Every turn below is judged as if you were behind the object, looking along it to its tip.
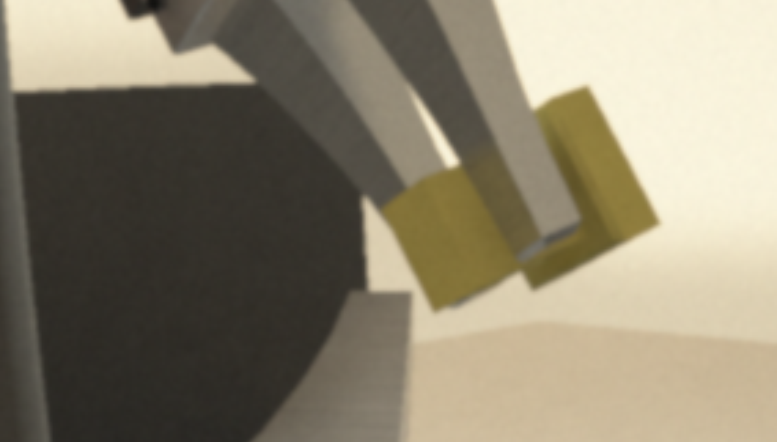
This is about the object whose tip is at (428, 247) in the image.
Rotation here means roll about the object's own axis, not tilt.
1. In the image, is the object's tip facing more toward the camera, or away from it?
toward
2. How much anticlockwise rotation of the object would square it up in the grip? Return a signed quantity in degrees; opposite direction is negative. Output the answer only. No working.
-3
